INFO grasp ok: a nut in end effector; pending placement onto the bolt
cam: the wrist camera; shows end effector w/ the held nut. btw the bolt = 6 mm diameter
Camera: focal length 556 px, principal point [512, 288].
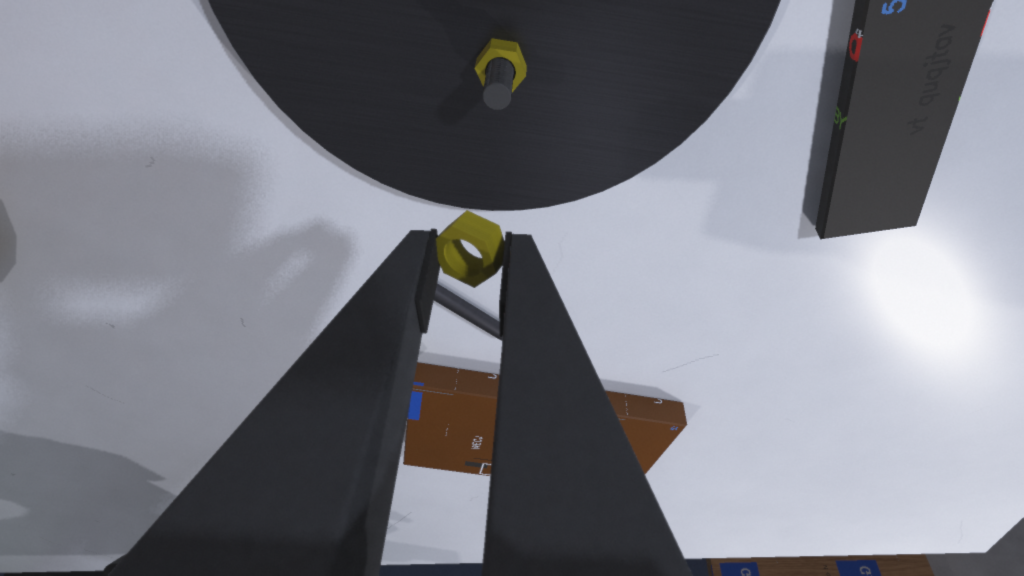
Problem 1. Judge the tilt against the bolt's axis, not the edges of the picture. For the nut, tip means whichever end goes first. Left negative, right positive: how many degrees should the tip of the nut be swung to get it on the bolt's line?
-22°
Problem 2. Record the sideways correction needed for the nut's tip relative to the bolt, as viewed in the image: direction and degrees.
Left, 22°
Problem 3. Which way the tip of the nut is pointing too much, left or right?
It points too much to the right.
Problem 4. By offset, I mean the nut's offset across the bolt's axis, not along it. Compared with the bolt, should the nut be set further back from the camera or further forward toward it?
Further forward
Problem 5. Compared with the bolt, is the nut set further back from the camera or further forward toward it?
Further back
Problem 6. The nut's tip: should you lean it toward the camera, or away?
toward
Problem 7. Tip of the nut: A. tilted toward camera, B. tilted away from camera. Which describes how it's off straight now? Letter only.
B
